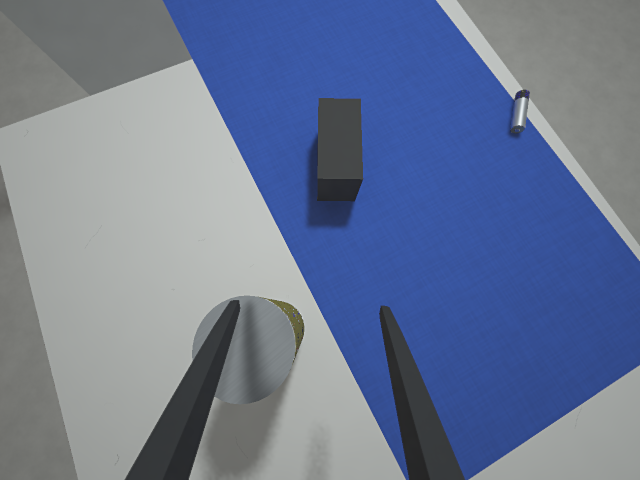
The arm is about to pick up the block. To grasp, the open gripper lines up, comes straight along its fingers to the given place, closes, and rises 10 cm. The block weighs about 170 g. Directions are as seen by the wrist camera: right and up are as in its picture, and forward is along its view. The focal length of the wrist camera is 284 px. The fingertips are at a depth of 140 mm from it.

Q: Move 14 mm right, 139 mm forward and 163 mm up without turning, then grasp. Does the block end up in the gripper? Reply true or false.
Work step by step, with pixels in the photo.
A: Open fingertips: (294, 105) and (364, 108)
Their height above the table: 50 mm
Way in: clear.
The fingers overlap it by 10 mm from their tips.
Width at the pads: 43 mm
Once gripped, the pads press on it about 10° from head-on.
Weight: about 170 g
Center of mass: (337, 152)
The pads can hold that.
Answer: true

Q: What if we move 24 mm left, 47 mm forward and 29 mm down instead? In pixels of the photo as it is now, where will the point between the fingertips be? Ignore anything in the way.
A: (275, 333)

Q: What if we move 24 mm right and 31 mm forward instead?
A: (351, 294)

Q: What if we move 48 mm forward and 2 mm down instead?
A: (312, 292)

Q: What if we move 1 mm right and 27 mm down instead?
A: (311, 361)

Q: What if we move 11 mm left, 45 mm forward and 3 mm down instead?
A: (295, 294)

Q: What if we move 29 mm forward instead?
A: (311, 295)

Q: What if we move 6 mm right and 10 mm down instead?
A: (322, 328)

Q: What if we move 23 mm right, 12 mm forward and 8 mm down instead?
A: (354, 315)
